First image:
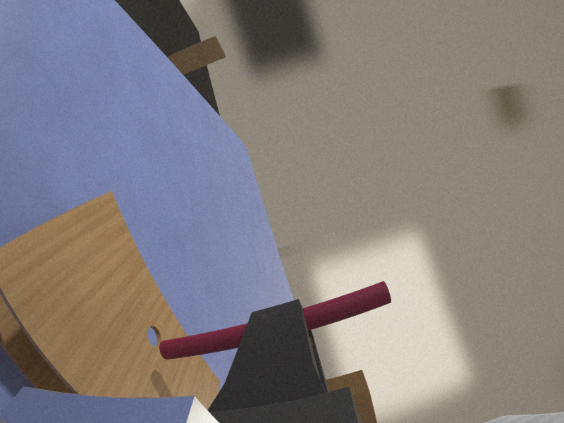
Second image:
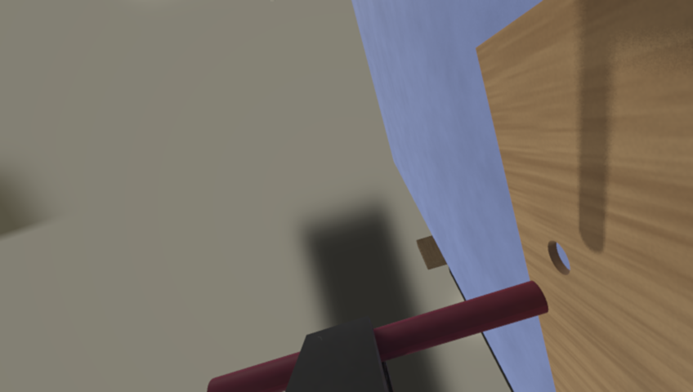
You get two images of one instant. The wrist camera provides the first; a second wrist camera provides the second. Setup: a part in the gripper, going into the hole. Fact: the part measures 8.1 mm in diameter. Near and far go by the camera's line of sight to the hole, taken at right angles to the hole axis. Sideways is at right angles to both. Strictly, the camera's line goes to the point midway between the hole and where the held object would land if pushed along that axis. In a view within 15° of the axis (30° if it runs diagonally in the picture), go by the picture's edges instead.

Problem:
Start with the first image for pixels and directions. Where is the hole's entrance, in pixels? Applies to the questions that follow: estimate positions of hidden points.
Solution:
(154, 336)
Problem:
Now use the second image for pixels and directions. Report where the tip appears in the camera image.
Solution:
(538, 296)
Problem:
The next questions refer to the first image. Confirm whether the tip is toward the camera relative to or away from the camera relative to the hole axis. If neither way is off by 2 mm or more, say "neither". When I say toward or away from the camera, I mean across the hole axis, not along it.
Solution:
toward
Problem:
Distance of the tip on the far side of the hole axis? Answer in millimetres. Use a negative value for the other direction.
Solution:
-10.8
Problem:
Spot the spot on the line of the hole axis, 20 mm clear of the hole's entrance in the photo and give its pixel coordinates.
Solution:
(190, 330)
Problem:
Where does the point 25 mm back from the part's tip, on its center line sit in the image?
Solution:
(219, 340)
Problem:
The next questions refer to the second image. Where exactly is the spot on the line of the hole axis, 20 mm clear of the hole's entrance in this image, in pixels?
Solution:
(487, 277)
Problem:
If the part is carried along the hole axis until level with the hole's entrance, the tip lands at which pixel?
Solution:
(589, 282)
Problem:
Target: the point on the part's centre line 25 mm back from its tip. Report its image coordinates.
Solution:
(440, 326)
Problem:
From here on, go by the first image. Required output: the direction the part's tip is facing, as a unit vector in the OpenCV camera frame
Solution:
[-0.94, 0.32, 0.08]
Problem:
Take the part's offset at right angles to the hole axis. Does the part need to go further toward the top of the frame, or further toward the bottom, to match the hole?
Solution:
Further toward the top
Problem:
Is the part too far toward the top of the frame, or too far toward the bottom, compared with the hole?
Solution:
Too far toward the bottom
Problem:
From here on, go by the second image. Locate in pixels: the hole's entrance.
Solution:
(558, 257)
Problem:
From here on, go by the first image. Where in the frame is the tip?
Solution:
(165, 350)
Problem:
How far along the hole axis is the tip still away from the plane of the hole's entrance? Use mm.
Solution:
12.5 mm
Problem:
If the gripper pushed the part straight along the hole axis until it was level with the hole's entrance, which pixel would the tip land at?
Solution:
(142, 352)
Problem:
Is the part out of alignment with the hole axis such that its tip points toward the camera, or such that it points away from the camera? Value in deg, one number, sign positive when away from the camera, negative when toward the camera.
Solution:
+0.8
